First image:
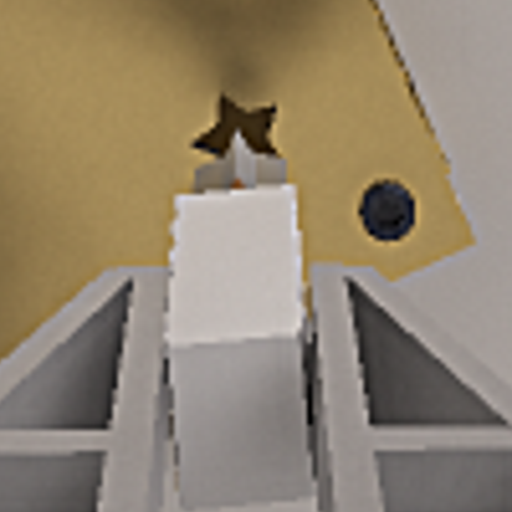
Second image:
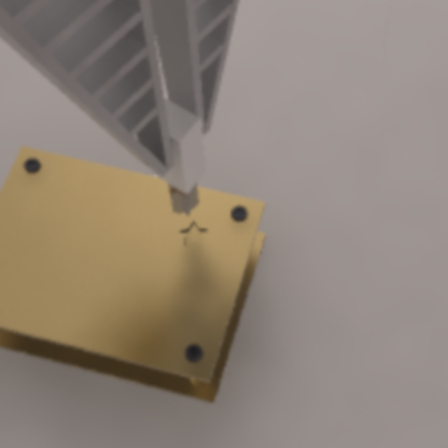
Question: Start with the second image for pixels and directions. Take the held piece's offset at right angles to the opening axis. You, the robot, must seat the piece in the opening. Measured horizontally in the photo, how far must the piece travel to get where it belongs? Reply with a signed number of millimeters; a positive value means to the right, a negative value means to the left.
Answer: +1 mm
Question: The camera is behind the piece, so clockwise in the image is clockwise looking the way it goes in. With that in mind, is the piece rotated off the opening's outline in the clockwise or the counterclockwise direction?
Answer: It's rotated off in the clockwise direction.
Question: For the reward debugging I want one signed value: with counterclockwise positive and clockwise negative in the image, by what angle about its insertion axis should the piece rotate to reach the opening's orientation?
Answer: 18°
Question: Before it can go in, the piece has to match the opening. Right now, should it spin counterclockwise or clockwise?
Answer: counterclockwise
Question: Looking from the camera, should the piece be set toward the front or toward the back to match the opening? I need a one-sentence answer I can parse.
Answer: It should be set toward the front.
